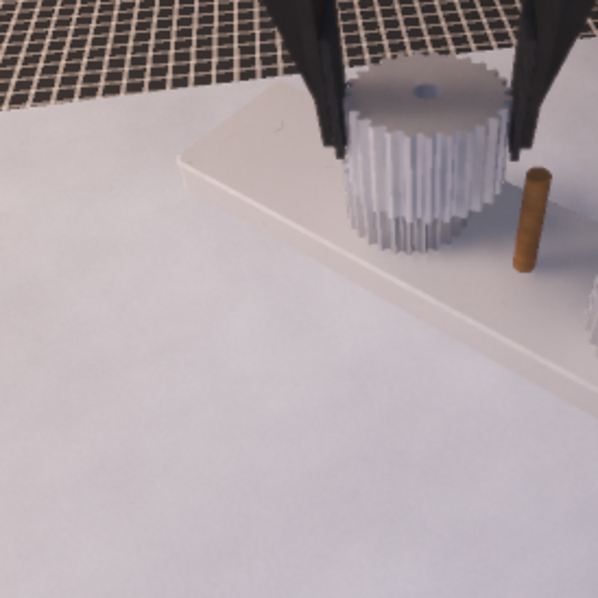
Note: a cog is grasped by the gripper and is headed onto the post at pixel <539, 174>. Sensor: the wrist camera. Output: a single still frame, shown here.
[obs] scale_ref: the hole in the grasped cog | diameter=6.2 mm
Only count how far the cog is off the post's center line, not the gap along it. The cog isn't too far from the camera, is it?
No, it isn't.

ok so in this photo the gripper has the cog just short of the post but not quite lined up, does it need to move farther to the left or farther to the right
farther to the right

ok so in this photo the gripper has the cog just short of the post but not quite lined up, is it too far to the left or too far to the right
too far to the left

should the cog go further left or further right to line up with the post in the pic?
further right

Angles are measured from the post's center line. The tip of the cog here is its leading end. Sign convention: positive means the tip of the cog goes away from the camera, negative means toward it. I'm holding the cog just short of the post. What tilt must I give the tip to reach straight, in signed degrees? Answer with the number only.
7
